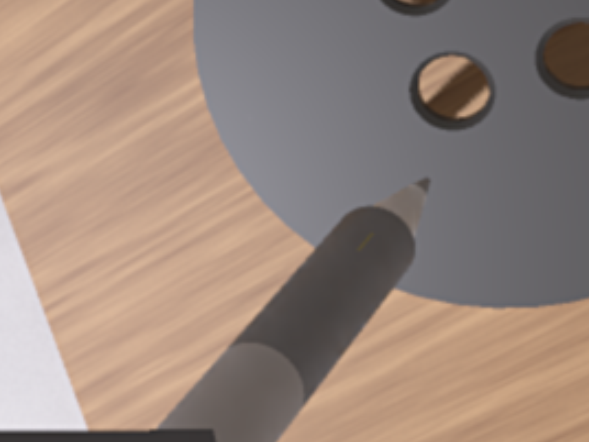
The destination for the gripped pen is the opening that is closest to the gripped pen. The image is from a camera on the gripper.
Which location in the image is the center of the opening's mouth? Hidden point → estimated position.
(452, 91)
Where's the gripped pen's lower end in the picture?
(426, 180)
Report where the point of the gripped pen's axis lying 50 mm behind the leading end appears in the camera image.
(282, 355)
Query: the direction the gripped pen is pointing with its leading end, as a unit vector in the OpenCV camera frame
[0.53, -0.33, 0.78]
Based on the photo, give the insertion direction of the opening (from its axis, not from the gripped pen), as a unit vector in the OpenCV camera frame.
[0.40, -0.31, 0.86]
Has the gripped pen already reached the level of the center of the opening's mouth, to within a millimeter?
no
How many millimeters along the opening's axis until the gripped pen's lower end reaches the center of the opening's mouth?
37.0 mm
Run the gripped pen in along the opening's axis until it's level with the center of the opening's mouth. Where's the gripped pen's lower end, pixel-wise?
(462, 92)
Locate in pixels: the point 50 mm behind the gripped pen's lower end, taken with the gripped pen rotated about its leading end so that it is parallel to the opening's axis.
(358, 351)
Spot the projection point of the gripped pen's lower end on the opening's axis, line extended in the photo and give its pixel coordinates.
(415, 179)
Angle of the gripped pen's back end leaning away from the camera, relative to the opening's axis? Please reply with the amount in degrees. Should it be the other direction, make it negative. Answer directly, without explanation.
+4
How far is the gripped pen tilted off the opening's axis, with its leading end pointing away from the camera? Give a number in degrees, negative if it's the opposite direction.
-4
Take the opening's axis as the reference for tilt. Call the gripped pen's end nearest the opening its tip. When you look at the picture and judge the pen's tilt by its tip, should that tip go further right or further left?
The tip should go further left.
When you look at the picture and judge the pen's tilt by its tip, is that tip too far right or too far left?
The tip is too far right.
